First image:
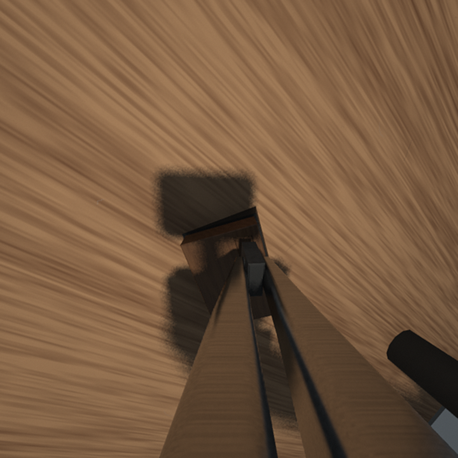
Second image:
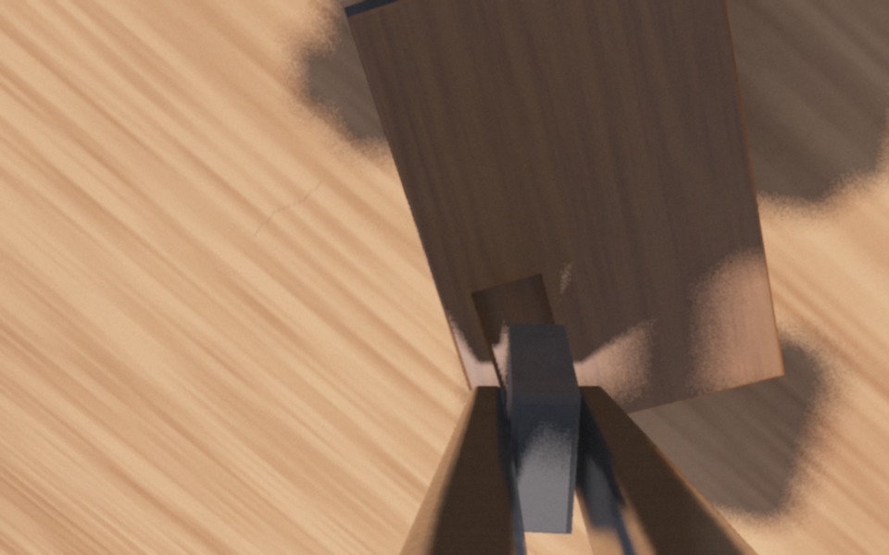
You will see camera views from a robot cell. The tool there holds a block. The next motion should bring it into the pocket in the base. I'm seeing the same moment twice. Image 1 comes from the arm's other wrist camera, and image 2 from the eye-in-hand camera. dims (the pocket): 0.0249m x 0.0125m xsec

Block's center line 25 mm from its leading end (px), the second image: (542, 464)
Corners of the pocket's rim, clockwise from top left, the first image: (234, 239), (251, 235), (260, 265), (243, 270)
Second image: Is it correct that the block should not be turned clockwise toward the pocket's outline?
Yes
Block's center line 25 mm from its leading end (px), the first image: (255, 280)
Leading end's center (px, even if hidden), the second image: (533, 381)
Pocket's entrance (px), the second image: (524, 346)
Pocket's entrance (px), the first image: (247, 253)
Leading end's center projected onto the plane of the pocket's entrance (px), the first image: (246, 250)
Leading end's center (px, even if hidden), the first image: (247, 255)
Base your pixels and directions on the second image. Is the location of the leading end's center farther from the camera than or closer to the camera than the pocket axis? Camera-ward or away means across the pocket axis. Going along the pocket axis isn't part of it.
Farther
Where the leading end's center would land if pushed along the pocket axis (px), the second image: (528, 358)
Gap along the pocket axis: 8.3 mm
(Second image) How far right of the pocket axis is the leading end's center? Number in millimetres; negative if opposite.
0.2
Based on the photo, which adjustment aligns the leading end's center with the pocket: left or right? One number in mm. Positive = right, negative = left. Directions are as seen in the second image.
-0.2
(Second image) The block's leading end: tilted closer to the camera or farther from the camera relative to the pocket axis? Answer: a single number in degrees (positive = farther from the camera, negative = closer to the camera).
3
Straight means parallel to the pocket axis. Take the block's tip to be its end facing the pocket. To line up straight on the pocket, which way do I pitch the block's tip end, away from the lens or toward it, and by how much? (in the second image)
Toward the lens, 3°
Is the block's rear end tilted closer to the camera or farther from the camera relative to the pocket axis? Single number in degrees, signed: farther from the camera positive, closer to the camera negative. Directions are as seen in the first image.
3
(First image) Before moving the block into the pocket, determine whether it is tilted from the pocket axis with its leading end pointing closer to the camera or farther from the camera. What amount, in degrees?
Closer, 3°
